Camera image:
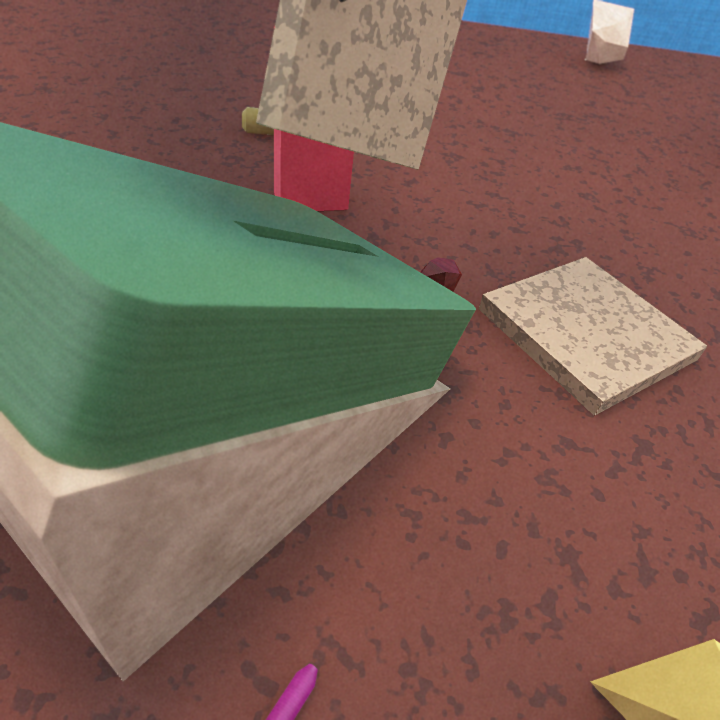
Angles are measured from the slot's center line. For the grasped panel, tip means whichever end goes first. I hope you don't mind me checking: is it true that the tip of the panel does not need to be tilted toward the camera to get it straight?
Yes

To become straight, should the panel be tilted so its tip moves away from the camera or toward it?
It should be tilted so its tip moves away from the camera.

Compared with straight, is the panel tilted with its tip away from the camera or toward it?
It's tilted with its tip toward the camera.

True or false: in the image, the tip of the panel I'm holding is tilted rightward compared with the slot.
True

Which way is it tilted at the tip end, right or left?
right

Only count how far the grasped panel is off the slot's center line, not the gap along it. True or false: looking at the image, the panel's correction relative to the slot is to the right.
True

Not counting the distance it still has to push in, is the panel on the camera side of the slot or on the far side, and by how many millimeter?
On the camera side, 5.7 mm.

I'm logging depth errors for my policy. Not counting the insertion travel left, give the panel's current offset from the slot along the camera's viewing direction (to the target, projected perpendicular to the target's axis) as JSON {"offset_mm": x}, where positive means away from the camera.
{"offset_mm": -5.7}
